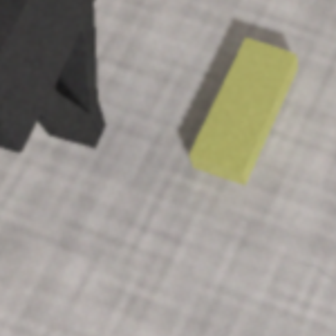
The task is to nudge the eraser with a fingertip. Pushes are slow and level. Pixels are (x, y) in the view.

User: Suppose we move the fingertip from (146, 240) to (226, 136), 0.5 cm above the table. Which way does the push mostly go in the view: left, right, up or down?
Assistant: up

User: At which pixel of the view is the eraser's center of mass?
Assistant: (245, 110)

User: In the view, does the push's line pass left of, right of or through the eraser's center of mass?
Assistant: Through it

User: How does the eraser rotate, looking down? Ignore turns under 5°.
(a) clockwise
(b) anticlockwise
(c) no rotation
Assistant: c
